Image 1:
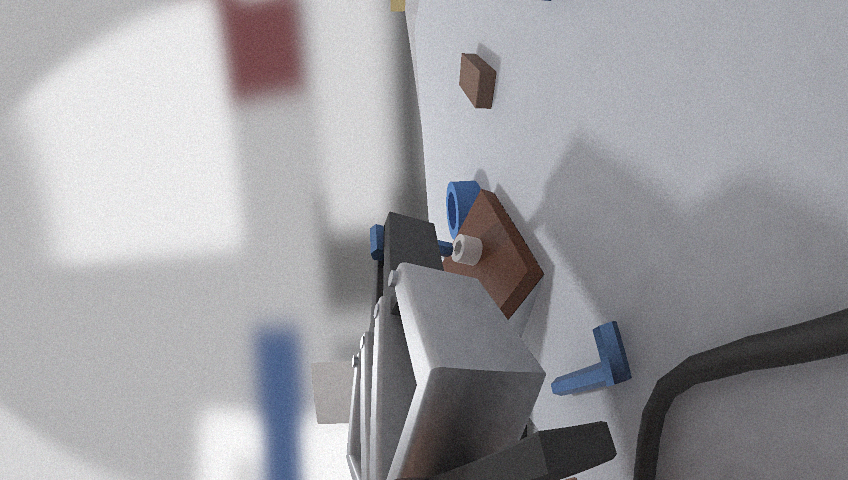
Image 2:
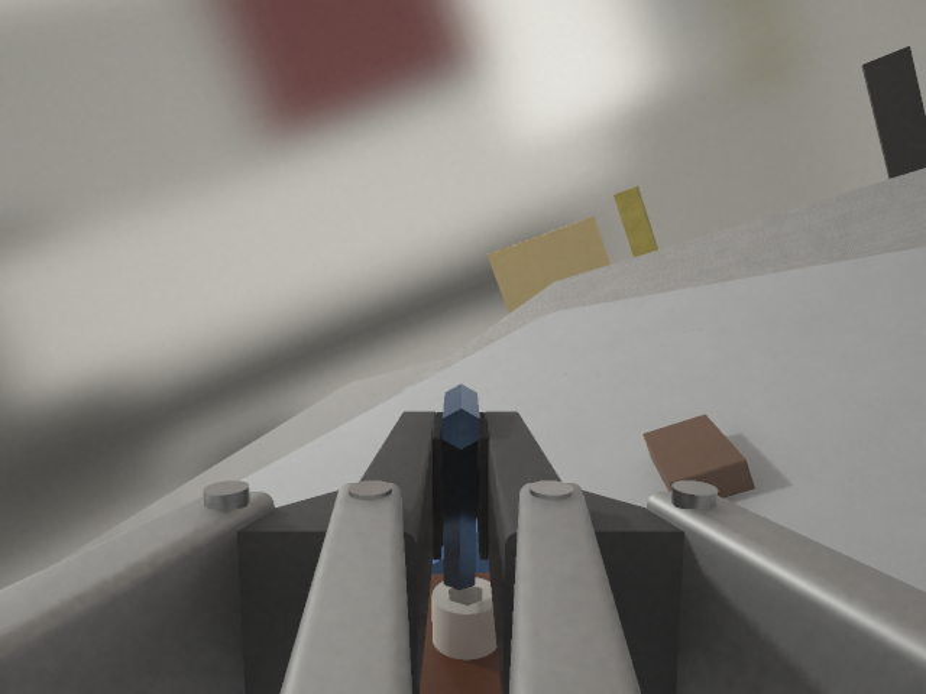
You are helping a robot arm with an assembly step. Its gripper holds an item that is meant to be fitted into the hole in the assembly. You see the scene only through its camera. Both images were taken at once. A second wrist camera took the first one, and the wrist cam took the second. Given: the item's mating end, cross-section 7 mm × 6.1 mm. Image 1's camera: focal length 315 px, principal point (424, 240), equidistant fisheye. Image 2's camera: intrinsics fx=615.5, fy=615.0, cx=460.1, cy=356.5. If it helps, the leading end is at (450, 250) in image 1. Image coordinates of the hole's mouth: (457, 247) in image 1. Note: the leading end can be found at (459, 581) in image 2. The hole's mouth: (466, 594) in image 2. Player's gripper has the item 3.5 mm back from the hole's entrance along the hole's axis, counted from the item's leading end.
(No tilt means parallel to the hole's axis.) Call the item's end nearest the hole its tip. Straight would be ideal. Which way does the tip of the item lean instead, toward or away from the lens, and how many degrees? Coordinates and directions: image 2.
Away from the lens, 2°
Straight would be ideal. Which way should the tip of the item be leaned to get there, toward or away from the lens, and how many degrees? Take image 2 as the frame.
Toward the lens, 2°
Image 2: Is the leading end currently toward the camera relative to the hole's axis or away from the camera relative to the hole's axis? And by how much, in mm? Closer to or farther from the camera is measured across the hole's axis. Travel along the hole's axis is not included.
toward, 1 mm
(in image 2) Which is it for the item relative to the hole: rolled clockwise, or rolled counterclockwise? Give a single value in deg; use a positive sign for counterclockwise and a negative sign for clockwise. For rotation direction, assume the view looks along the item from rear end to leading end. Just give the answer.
-4
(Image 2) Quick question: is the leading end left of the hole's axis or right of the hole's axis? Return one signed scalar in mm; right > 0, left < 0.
-1
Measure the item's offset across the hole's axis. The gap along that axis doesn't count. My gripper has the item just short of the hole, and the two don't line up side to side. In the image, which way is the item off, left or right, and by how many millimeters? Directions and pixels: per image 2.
Left, 1 mm
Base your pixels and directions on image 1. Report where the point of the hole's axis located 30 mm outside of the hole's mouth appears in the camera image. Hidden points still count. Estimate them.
(397, 233)
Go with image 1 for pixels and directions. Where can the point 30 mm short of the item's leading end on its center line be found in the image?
(389, 237)
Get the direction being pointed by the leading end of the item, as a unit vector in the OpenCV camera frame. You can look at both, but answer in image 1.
[0.92, 0.19, 0.35]
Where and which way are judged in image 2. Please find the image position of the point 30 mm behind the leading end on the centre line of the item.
(460, 433)
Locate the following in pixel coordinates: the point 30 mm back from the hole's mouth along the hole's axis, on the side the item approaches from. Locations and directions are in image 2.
(467, 447)
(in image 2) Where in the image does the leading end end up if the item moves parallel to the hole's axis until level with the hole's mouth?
(459, 597)
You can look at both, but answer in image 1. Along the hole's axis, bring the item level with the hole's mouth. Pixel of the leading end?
(457, 251)
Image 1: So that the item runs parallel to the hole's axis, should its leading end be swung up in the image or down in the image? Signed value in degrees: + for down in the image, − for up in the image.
1
